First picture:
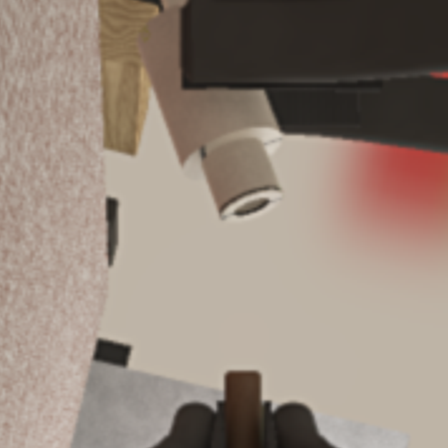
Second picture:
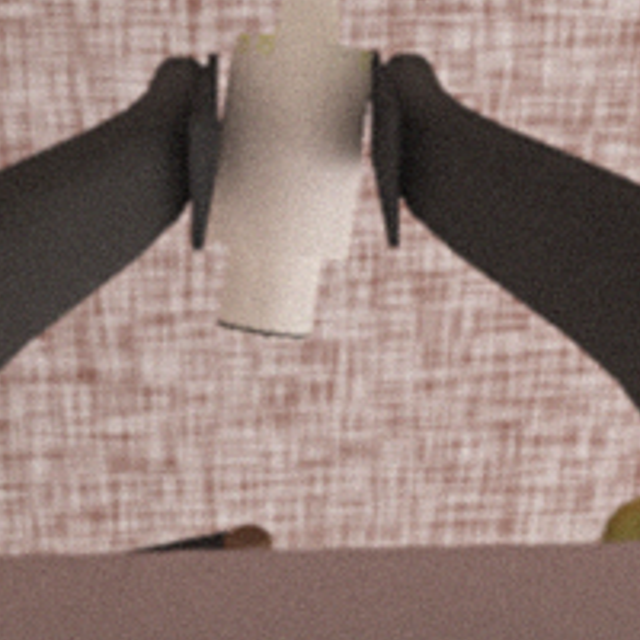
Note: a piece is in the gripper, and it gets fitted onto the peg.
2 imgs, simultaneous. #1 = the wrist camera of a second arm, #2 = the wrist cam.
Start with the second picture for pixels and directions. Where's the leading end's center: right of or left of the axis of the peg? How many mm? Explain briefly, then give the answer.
Leading end at (263, 332), peg at (248, 534)
Gap along the axis ≈ 31.4 mm
Pushed straight on, it lands at (266, 544)
Its miss has a component of 18.4 px right
Scale that way ≈ 7.1 px/mm
Offset = 18.4 / 7.1 = 2.6 mm
=> Right, 2.6 mm

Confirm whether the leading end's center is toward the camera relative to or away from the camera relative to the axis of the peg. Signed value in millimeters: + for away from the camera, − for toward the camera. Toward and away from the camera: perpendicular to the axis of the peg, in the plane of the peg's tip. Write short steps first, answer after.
The second picture: leading end at (263, 332), peg at (248, 534)
The first picture: leading end at (252, 207), peg at (242, 370)
Let g be the gap along the axis, d the offset away from the second picture's camera, and s the offset to the right in the second picture
s ≈ 2.6 mm
In the second picture it looks 25.2 mm out along the axis: 0.85 g + 0.53 d = 25.2
In the first picture it looks 2.2 mm across the axis (right is positive): -1.0 d - 0.09 s = 2.2
Solving: g = 31.2 mm, d = -2.4 mm
=> -2.4

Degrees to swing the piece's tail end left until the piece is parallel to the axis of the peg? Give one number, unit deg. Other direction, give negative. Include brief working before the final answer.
Leading end at (263, 332)
30 mm back along its center line: (294, 113)
If it were straight, that would be at (259, 119)
The difference has a component of 36.7 px right
At about 7.31 px/mm, that's 36.7 / 7.31 = 5.0 mm
Its tail end leans asin(5.0 / 30) = 10° that way, so its leading end points left
=> 10

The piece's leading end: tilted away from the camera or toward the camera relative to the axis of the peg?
Toward

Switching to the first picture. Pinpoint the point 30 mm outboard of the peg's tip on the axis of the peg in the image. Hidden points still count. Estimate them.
(240, 211)

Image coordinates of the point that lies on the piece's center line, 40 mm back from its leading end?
(184, 28)

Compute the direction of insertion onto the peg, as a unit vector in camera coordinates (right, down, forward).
[0.01, 1.00, -0.08]

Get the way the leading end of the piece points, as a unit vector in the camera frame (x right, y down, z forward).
[0.33, 0.92, -0.22]

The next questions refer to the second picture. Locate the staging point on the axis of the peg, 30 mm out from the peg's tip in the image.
(244, 334)

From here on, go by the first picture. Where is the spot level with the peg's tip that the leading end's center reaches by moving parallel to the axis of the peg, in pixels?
(254, 371)

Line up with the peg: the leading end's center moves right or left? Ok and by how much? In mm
Left, 2.2 mm

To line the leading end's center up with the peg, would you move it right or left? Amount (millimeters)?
Left, 2.2 mm
